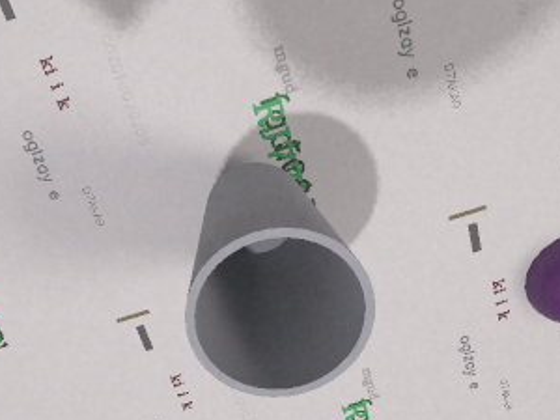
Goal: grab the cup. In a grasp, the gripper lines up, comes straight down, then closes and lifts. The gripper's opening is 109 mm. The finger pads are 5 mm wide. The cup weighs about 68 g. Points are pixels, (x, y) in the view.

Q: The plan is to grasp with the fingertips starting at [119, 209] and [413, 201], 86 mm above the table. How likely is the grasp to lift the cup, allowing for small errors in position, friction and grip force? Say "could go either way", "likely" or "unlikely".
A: unlikely
